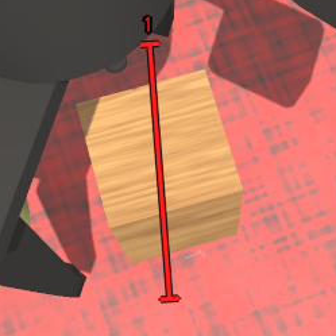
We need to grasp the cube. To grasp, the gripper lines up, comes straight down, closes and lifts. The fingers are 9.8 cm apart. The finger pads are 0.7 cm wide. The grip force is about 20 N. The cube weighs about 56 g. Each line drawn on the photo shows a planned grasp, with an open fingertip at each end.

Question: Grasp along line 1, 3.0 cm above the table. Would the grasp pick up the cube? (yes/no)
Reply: yes
